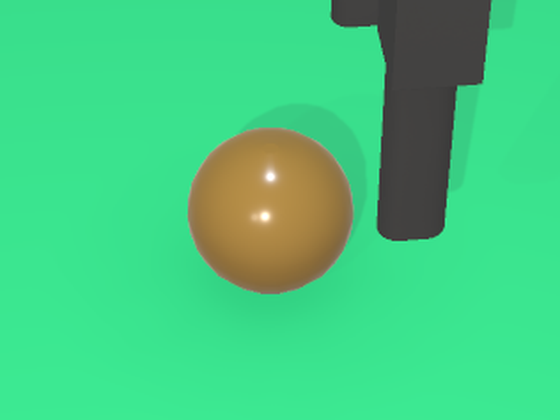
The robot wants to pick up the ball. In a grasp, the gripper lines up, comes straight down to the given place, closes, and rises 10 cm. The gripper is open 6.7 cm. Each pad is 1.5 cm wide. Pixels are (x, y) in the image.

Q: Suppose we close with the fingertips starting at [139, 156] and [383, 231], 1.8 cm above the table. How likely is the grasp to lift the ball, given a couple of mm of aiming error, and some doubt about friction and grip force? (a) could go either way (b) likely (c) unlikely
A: b
